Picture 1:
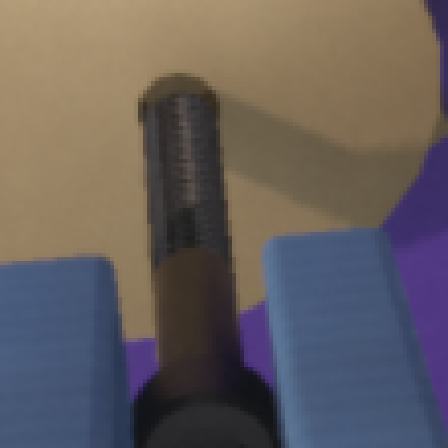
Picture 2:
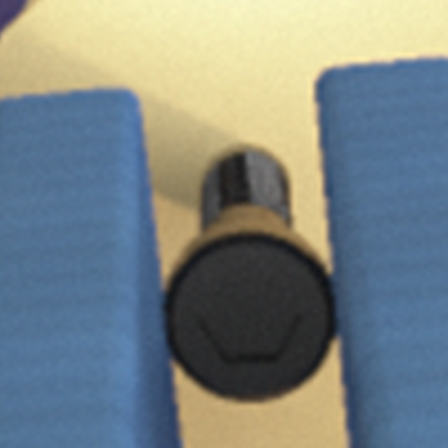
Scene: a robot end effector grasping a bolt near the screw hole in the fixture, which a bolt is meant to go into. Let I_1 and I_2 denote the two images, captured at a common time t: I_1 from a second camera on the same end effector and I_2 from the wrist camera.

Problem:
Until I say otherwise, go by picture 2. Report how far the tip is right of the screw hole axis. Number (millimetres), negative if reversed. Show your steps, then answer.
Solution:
Tip at [245, 193], screw hole at [245, 190]
Gap along the axis ≈ 1.7 mm
Pushed straight in, it lands at [245, 189]
Its miss has a component of 0.0 px right
Scale that way ≈ 17.73 px/mm
Offset = 0.0 / 17.73 = 0.0 mm
Answer: 0.0
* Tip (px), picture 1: [180, 124]
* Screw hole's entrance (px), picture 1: [179, 111]
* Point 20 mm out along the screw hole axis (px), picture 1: [193, 280]
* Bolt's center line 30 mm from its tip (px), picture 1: [203, 398]
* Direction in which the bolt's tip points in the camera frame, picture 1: [-0.11, -0.62, 0.78]
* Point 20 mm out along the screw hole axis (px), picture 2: [247, 252]
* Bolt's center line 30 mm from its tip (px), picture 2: [249, 296]
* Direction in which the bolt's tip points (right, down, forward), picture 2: [-0.08, -0.23, 0.97]
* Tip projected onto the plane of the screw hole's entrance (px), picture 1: [179, 111]
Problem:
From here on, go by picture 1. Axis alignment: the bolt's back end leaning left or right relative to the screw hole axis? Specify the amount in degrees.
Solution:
0°
